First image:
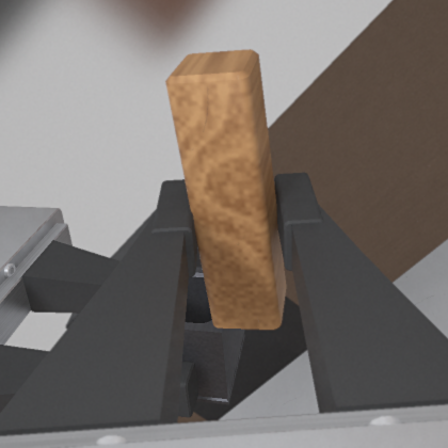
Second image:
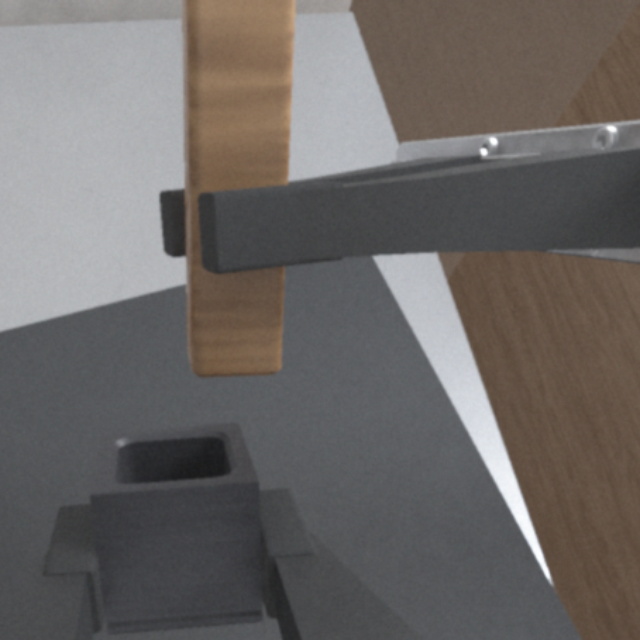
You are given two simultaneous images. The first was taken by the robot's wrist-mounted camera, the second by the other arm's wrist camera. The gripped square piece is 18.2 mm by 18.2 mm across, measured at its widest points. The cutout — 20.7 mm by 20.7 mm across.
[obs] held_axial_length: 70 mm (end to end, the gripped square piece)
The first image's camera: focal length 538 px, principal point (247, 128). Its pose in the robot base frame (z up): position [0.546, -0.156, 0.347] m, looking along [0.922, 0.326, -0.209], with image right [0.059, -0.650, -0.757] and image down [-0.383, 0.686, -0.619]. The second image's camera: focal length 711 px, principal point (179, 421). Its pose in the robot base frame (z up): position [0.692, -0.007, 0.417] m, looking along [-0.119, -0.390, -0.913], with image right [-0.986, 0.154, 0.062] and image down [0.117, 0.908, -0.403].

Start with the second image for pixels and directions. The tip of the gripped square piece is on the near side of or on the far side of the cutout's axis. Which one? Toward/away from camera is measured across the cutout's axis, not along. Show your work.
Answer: The second image: tip at (232, 363), cutout at (171, 454)
The first image: tip at (251, 306), cutout at (186, 295)
Let g be the gap along the axis, d the offset away from the second image's camera, and s the offset to the right in the second image
s ≈ 13.0 mm
In the second image it looks 18.3 mm out along the axis: 0.92 g + 0.39 d - 0.02 s = 18.3
In the first image it looks 16.8 mm across the axis (right is positive): 0.92 d - 0.4 s = 16.8
Solving: g = 10.0 mm, d = 23.9 mm
Answer: far side
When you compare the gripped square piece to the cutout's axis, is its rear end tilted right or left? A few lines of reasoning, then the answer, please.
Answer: Tip at (232, 363)
50 mm back along its center line: (234, 105)
If it were straight, that would be at (221, 106)
The difference has a component of 13.2 px right
At about 5.42 px/mm, that's 13.2 / 5.42 = 2.4 mm
Its rear end leans asin(2.4 / 50) = 3° that way, so its tip points left
Answer: right
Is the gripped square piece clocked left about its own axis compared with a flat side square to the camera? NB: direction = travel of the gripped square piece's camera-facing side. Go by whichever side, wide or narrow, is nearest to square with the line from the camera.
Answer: no
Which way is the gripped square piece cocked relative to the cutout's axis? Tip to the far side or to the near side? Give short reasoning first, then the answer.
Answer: If it were straight, the gripped square piece would be seen about 74° from end-on
It's seen about 71° from end-on
Its rear end leans 74 - 71 = 3° to the near side, so its tip points to the far side
Answer: far side
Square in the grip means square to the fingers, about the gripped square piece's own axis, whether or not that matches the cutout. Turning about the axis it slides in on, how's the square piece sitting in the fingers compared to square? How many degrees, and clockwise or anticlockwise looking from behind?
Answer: 12 degrees clockwise
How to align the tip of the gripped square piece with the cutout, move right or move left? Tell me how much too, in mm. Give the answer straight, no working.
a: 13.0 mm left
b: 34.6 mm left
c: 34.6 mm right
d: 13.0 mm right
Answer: a
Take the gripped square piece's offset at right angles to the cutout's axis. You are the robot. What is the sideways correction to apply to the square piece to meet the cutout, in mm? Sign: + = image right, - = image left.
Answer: -13.0 mm
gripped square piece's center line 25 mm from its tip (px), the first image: (239, 230)
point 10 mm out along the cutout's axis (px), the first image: (183, 269)
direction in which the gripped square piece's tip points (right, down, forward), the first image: [0.12, 0.90, 0.41]
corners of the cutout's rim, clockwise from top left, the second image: (118, 438), (221, 430), (233, 473), (113, 483)
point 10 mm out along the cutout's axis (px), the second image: (167, 404)
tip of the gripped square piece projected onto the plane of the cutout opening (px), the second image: (234, 407)
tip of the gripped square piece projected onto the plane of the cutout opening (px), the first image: (253, 335)
